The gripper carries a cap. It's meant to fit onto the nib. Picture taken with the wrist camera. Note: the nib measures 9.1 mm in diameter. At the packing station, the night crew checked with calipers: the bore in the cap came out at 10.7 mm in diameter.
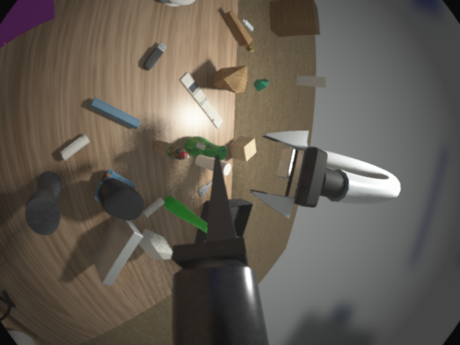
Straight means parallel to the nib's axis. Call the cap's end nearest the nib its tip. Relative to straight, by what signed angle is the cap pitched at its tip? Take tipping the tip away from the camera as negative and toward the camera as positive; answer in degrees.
+5.9°
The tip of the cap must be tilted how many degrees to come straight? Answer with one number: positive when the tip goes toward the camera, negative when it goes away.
-5.9°
